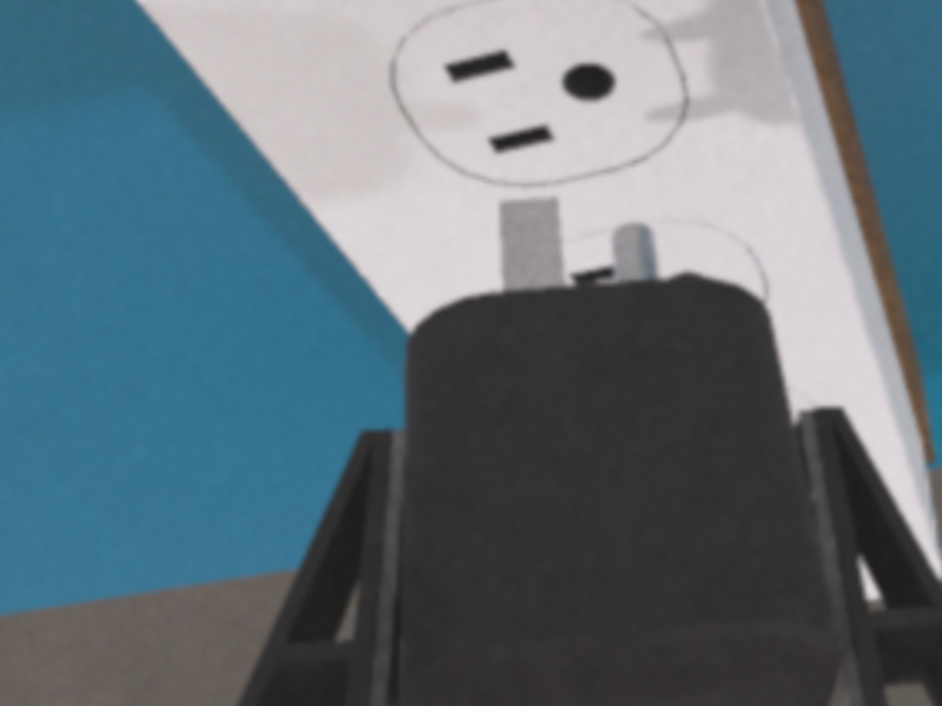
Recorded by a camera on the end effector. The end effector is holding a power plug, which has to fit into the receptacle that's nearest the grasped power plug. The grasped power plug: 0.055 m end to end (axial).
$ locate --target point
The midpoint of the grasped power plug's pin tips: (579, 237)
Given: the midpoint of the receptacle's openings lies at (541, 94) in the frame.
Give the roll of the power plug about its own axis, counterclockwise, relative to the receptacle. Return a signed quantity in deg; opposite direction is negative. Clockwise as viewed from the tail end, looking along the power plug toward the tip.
-17.7

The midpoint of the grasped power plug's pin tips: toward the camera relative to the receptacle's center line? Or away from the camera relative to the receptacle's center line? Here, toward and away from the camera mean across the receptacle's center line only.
Away

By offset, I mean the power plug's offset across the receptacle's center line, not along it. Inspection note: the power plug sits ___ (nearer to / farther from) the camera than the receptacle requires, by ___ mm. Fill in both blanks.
Farther from, 2.9 mm

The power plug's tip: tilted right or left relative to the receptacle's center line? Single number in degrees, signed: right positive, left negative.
-4.6

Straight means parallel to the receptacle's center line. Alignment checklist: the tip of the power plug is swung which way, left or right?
left

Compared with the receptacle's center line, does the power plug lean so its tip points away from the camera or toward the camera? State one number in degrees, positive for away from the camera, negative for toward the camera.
3.7

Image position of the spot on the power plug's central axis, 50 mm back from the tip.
(620, 667)

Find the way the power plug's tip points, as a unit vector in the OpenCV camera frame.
[-0.11, -0.76, 0.64]

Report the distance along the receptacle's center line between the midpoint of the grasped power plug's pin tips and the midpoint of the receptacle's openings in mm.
19.1 mm
